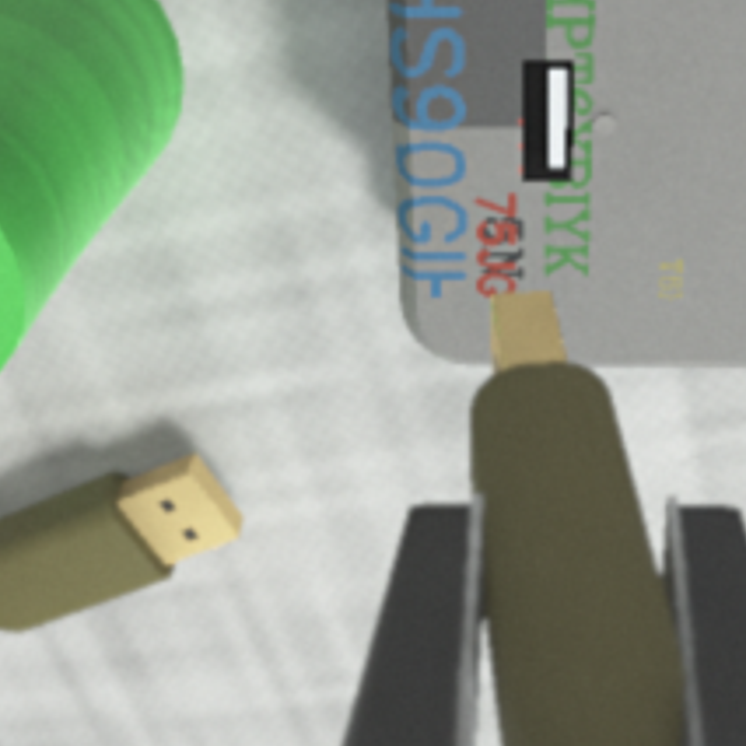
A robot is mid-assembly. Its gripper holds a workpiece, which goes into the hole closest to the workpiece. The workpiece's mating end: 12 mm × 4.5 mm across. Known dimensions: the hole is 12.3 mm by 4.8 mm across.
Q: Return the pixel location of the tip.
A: (521, 358)
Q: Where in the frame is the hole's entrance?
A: (547, 122)
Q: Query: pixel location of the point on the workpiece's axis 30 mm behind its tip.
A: (574, 641)
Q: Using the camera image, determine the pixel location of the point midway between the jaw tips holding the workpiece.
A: (573, 546)
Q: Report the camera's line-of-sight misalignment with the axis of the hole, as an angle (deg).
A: 25 degrees
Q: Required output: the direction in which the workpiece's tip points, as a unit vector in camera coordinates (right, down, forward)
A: [-0.10, -0.51, 0.85]
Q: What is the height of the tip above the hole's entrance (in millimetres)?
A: 30.1 mm
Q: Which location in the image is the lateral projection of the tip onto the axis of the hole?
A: (548, 295)
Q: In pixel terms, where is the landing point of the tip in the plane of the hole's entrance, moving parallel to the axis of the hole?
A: (525, 176)
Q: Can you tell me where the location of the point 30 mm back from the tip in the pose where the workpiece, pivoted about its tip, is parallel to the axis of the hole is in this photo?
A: (513, 641)
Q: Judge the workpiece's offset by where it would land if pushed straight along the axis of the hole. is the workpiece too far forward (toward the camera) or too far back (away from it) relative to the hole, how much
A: too far back, 5.5 mm
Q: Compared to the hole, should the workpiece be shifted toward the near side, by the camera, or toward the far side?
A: Toward the near side, 5.5 mm.
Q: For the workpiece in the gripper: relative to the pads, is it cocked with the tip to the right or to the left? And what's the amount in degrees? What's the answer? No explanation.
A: Left, 7 degrees
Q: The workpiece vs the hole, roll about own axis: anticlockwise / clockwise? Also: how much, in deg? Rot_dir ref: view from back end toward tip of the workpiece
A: 0 degrees
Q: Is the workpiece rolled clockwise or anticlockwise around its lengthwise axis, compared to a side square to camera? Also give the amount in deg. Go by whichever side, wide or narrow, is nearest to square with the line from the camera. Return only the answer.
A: Clockwise, 9 degrees
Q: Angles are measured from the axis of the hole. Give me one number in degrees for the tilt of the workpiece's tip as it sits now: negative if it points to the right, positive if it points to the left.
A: +7°
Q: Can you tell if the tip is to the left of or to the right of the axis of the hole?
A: Left
